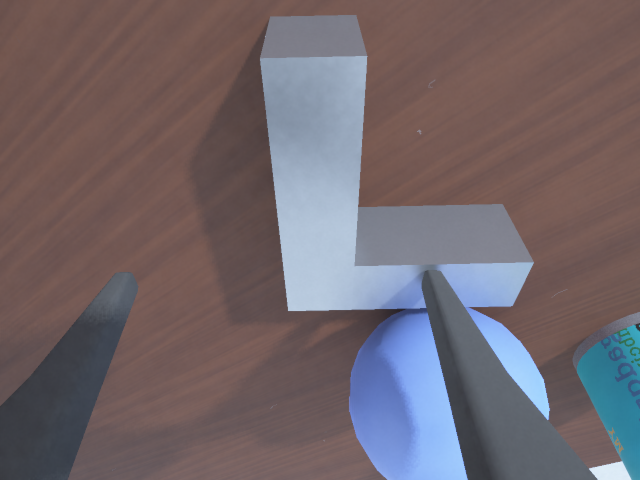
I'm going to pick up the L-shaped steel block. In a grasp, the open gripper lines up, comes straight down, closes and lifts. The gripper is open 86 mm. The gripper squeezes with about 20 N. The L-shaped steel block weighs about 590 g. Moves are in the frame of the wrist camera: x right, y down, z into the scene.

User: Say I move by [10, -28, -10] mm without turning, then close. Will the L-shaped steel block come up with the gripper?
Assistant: Yes.

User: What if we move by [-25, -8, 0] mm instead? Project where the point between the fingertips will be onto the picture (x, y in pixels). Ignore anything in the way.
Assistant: [196, 254]

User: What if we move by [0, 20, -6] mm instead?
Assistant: [277, 349]

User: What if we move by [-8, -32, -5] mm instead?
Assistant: [251, 171]
